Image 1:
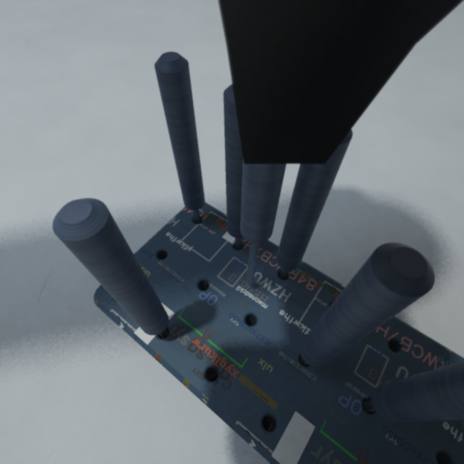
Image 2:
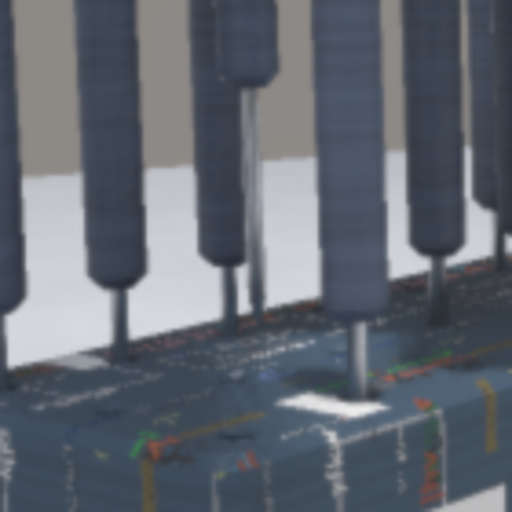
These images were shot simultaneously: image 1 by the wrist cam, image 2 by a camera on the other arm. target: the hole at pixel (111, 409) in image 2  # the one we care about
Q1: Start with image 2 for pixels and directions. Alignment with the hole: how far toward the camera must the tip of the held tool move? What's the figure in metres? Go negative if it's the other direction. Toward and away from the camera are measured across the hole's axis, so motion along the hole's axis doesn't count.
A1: 0.0339
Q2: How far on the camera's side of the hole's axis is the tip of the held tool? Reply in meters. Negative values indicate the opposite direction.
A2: -0.0339
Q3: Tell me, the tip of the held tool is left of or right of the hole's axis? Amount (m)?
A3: 0.0209 m right
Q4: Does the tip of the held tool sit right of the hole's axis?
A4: yes
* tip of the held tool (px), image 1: (249, 284)
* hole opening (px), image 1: (161, 254)
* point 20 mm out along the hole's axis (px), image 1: (151, 227)
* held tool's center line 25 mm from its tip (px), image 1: (253, 251)
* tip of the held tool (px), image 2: (258, 325)
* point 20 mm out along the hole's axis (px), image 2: (104, 260)
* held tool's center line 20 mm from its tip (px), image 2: (253, 191)
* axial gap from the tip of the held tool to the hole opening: 0.0038 m
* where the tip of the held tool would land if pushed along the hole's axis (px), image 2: (259, 350)
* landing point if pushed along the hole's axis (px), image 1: (249, 288)
